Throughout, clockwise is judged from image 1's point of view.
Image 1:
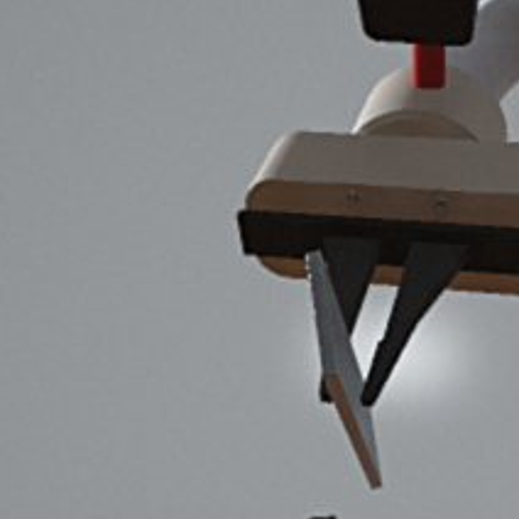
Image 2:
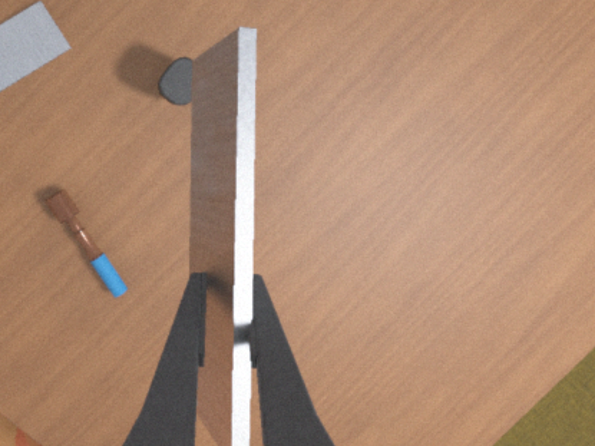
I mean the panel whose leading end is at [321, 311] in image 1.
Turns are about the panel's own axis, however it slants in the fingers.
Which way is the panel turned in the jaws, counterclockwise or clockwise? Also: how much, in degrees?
18 degrees counterclockwise
